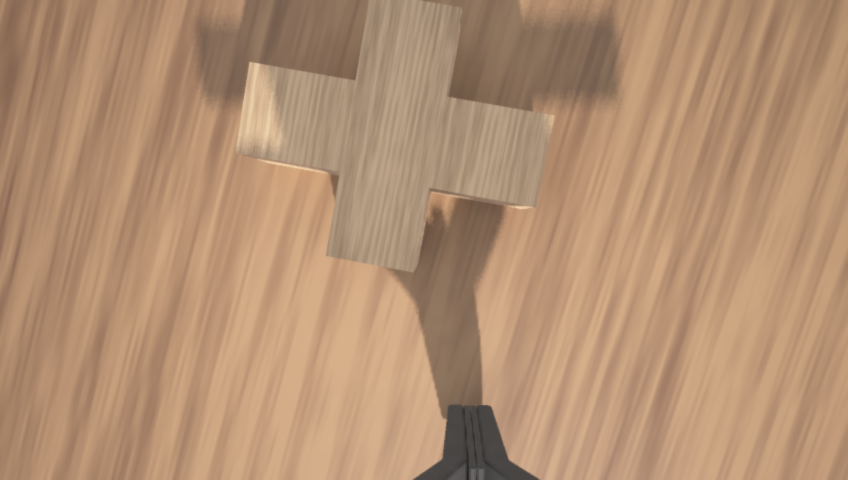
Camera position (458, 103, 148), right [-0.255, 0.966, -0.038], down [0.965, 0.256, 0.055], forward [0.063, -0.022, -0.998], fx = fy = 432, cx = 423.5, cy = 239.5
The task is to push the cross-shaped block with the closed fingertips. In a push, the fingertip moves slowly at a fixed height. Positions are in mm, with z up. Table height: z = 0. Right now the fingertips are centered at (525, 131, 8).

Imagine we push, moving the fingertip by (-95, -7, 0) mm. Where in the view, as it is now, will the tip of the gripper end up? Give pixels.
(526, 145)

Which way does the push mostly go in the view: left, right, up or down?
up

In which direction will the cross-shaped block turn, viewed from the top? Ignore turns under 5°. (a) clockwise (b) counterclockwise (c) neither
b

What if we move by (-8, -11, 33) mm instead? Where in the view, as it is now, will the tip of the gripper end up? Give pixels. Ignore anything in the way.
(445, 459)

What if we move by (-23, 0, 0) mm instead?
(488, 366)

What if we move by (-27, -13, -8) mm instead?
(450, 338)
